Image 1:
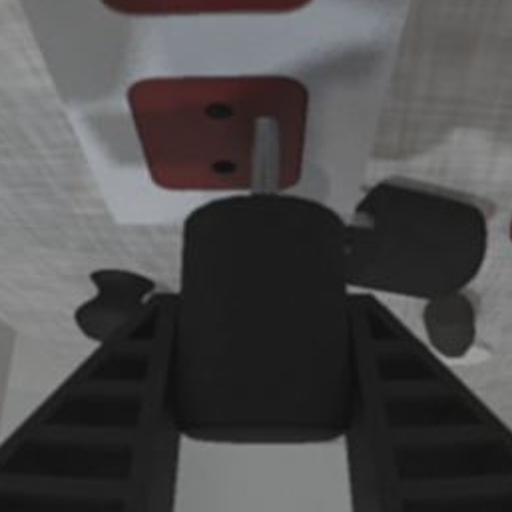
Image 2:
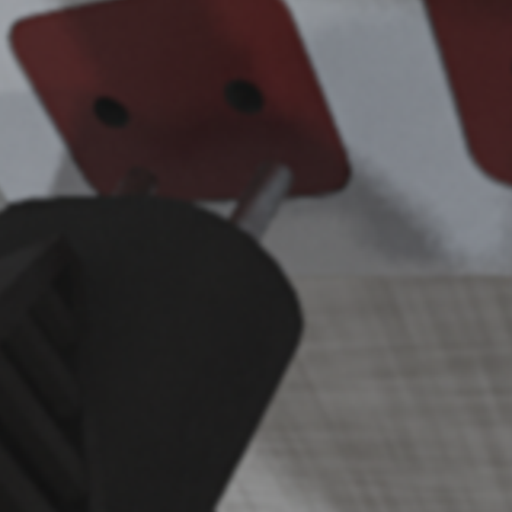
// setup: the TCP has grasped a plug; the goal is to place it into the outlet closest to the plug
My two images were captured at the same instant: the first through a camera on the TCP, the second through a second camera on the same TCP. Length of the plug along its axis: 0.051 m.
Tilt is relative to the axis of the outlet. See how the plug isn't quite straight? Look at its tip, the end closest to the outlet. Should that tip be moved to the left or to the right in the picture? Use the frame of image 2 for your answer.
Left
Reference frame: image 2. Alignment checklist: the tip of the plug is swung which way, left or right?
right
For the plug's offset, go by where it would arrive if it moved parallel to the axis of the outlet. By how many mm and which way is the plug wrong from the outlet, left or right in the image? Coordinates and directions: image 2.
7.7 mm right
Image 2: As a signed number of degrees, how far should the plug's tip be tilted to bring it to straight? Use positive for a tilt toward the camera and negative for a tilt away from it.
-2.1°
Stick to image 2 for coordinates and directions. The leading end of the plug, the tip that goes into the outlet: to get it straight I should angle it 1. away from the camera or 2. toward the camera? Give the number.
1
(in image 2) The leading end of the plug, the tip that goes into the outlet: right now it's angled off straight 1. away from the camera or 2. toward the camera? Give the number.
2
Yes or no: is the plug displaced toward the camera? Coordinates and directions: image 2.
No
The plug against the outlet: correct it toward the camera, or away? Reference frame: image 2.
toward the camera
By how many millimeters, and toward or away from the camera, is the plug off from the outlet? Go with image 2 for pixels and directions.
3.7 mm away from the camera.
